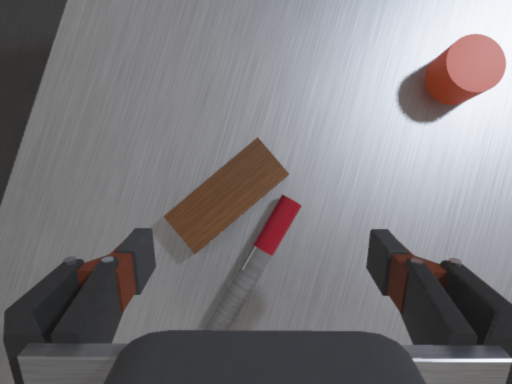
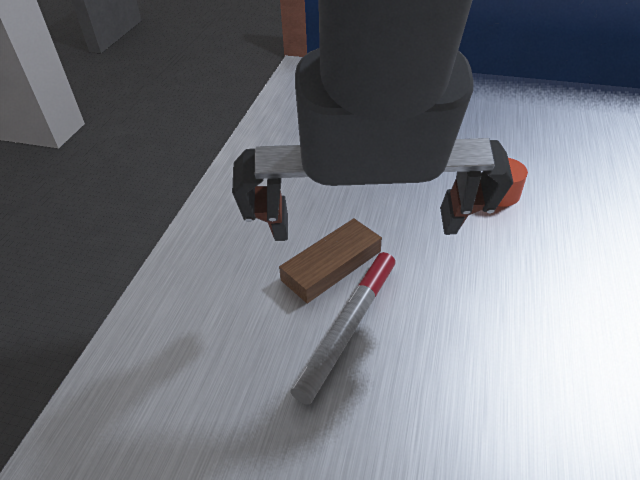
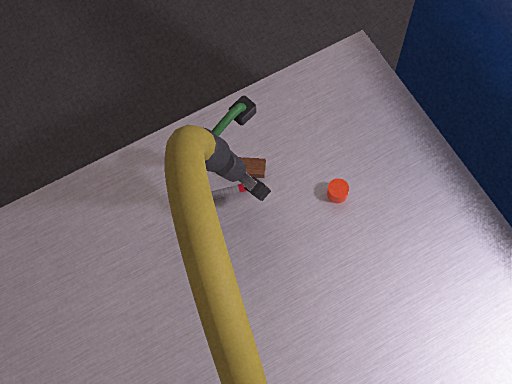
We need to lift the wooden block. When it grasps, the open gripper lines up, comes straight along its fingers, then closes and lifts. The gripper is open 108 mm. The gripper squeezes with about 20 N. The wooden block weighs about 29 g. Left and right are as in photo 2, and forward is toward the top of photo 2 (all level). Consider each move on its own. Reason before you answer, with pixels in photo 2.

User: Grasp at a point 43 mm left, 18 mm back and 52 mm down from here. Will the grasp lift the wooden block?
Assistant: Open fingertips: [233, 294] and [378, 289]
Their height above the table: 22 mm
Way in: clear.
Between the pads: nothing. They close 7 mm short of it.
Answer: No

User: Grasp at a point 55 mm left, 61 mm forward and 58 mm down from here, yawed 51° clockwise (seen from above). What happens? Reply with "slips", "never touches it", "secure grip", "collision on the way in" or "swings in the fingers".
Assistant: Open fingertips: [258, 197] and [336, 260]
Their height above the table: 15 mm
Way in: a finger hits the wooden block at [326, 267].
Answer: collision on the way in
